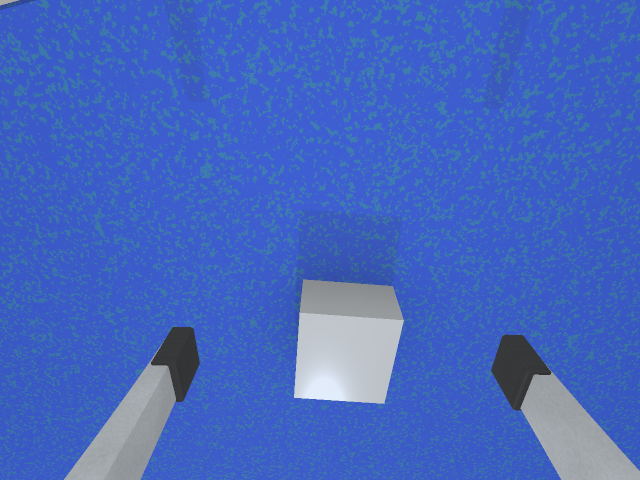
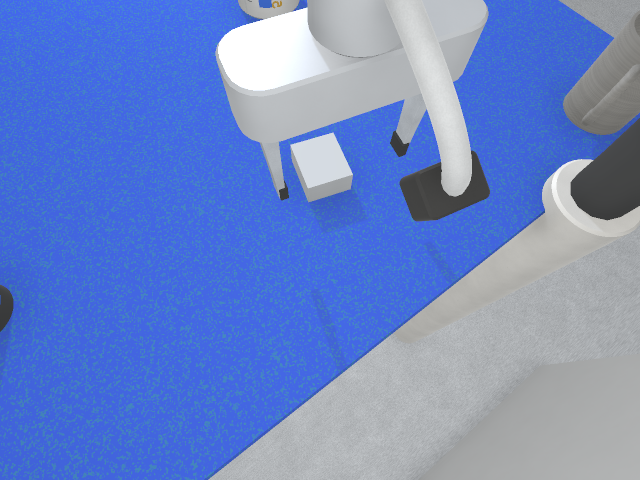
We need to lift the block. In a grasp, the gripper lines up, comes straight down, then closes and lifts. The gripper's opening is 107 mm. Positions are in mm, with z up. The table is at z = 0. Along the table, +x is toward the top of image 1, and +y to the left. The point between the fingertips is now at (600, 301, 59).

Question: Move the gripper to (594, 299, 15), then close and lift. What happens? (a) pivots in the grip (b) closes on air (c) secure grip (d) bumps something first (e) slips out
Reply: c

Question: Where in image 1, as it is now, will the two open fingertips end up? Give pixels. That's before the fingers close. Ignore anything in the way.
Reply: (234, 291) and (456, 297)
